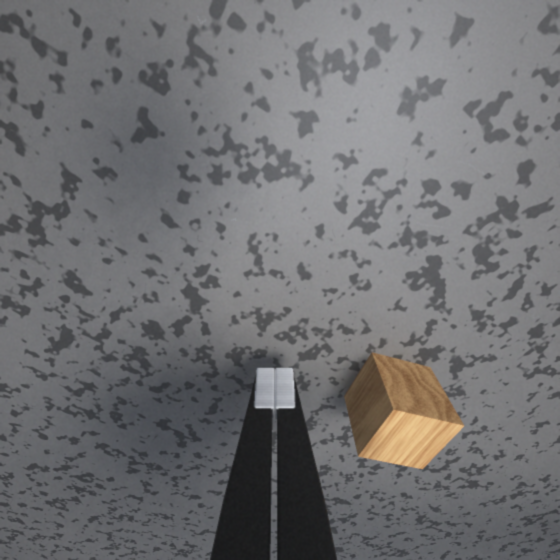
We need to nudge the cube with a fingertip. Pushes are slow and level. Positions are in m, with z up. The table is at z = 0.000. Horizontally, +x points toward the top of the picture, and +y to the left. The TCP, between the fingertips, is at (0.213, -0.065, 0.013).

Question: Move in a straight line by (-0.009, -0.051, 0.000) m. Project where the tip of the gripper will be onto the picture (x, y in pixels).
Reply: (382, 386)

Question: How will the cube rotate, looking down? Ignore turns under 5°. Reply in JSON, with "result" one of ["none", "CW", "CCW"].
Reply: {"result": "CW"}
